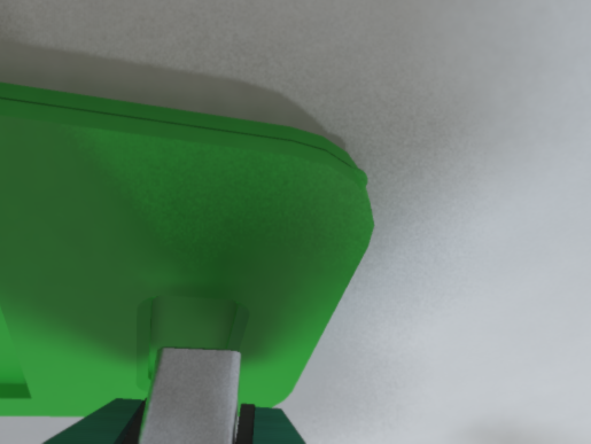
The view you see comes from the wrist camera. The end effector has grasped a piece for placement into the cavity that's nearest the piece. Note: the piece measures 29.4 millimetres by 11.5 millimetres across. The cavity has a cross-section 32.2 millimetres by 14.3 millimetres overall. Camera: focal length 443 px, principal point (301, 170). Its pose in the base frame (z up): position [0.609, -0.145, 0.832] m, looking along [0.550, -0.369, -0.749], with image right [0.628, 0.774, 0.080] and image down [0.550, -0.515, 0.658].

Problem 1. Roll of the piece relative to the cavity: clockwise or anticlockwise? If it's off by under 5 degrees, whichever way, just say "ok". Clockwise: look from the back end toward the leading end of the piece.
anticlockwise

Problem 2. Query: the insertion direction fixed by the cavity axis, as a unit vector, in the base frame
[0.00, 0.00, -1.00]

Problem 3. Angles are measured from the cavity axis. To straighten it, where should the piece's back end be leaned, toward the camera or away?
It should be leaned toward the camera.

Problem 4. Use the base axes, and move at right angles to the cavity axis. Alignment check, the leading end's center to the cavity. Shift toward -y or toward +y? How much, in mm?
7.7 mm -y

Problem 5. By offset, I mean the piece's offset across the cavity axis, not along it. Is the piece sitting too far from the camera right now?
No

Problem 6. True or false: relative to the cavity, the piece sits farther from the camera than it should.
False

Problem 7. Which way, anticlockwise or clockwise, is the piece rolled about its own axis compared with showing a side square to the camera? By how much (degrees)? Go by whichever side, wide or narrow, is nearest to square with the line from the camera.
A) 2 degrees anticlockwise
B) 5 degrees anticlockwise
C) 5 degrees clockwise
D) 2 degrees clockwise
B

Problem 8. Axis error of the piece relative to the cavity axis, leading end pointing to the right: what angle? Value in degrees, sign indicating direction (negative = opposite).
+3

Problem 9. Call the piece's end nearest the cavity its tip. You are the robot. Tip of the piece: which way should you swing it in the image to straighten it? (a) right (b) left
b

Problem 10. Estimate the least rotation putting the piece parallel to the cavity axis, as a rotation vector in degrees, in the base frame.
[-7, -1, 0]

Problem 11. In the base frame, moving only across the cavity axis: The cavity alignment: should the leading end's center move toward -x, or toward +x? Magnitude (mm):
2.2 mm +x
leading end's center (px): (204, 382)
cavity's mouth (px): (188, 352)
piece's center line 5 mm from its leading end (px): (199, 416)
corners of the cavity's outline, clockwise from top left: (150, 301), (240, 307), (217, 390), (146, 389)
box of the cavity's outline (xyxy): [146, 301, 240, 390]
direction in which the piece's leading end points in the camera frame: [0.00, -0.73, 0.68]
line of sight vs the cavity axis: 63 degrees
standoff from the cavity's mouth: 8.6 mm
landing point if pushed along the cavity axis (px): (208, 332)
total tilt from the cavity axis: 7 degrees
